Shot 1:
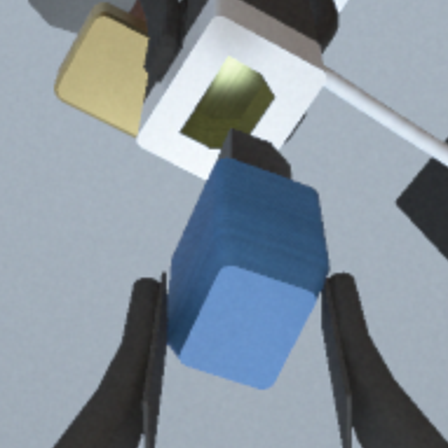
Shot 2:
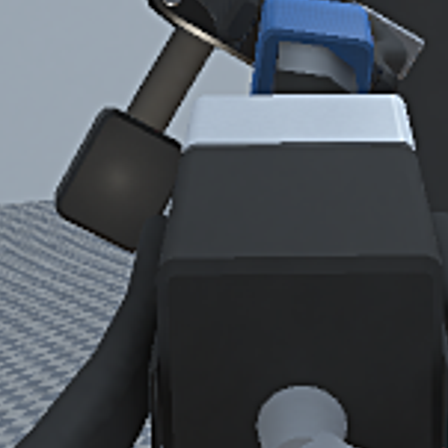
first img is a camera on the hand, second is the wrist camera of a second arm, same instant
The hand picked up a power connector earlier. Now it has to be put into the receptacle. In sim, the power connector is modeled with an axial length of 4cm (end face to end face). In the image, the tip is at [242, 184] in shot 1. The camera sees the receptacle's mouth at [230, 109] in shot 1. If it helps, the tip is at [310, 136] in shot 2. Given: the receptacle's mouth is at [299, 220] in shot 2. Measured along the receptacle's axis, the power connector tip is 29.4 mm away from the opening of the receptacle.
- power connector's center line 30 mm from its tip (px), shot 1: [245, 287]
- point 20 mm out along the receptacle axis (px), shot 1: [231, 157]
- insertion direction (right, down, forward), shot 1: [-0.01, -0.35, 0.94]
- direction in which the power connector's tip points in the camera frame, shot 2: [0.00, 0.21, -0.98]
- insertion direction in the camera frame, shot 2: [0.00, 0.21, -0.98]
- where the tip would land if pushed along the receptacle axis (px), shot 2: [313, 227]
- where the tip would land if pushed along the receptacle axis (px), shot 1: [240, 109]
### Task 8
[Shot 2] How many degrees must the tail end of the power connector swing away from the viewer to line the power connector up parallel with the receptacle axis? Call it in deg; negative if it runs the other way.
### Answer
0.0
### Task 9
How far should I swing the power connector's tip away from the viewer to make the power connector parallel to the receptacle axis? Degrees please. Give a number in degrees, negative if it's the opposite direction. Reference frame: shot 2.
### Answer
0.0
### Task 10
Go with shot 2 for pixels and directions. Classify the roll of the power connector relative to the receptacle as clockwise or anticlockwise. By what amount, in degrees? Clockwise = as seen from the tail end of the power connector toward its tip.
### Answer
anticlockwise, 8.9°
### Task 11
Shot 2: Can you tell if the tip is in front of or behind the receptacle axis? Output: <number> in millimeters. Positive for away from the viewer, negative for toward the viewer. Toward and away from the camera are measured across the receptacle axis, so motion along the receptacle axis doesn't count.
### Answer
1.0
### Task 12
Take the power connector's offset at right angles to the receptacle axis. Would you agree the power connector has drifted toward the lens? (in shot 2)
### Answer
No
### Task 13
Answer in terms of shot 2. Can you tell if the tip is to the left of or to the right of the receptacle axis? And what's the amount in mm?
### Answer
right, 1.8 mm
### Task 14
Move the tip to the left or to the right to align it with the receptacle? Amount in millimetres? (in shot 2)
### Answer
left, 1.8 mm
